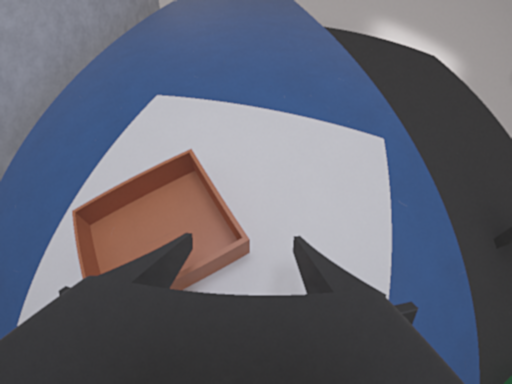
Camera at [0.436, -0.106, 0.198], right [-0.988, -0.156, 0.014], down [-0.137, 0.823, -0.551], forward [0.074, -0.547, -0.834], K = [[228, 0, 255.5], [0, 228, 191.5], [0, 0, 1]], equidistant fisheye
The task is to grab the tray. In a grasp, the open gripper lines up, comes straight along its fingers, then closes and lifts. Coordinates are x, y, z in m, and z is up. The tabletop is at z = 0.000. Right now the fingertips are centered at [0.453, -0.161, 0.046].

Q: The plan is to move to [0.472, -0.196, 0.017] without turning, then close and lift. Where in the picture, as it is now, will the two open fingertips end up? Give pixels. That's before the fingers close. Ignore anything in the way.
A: [190, 213] and [269, 216]

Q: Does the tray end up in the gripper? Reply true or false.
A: true
